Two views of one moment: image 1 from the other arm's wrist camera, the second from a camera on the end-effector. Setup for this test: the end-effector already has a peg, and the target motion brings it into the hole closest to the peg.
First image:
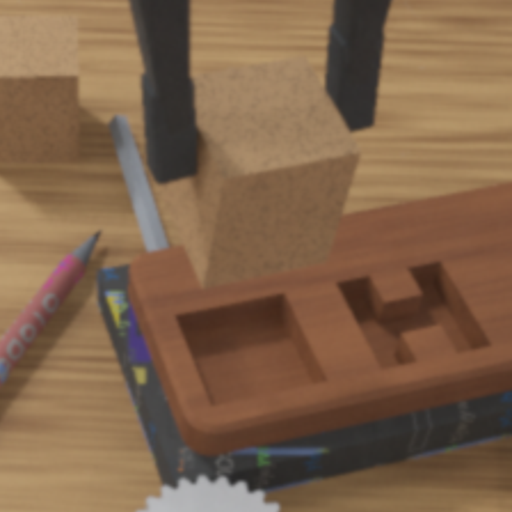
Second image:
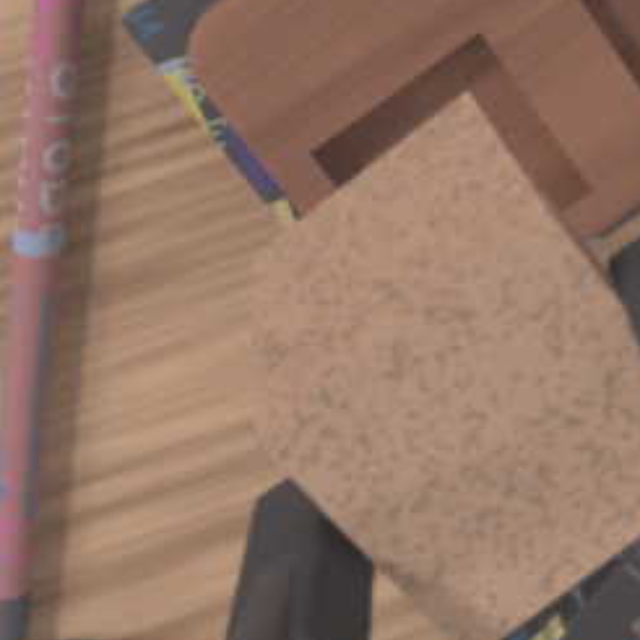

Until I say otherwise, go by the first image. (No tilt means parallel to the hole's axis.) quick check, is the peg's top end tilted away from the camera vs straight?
no

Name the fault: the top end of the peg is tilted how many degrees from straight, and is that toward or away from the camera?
3 degrees toward the camera

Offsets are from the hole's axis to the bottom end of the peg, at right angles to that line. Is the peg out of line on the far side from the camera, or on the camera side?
On the far side from the camera, 3 mm.

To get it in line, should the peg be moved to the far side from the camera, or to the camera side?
To the camera side, 3 mm.

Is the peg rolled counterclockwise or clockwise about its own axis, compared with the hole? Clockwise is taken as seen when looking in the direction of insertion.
counterclockwise

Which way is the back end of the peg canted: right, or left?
It's canted right.

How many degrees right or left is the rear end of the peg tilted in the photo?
3° right.

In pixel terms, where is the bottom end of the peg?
[241, 226]

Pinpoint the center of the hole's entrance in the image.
[249, 347]

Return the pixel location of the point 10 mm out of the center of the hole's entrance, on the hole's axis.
[253, 323]

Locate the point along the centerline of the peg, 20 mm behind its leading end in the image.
[254, 168]

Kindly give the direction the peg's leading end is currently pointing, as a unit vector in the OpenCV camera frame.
[-0.04, 0.56, 0.82]

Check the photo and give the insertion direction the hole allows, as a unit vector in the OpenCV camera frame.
[0.00, 0.61, 0.79]

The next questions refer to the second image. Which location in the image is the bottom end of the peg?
[439, 268]

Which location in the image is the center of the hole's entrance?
[453, 172]

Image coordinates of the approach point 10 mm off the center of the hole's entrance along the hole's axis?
[462, 193]

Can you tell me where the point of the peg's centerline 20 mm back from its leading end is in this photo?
[472, 354]

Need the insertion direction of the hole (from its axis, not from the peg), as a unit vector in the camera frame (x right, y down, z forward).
[-0.10, -0.20, 0.97]

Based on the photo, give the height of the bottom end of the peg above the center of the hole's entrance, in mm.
41

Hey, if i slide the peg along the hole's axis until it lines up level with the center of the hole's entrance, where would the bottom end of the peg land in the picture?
[408, 162]

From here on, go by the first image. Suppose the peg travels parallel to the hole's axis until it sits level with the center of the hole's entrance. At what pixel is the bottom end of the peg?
[225, 335]

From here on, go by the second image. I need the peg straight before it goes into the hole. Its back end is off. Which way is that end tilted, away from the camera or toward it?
Away from the camera.
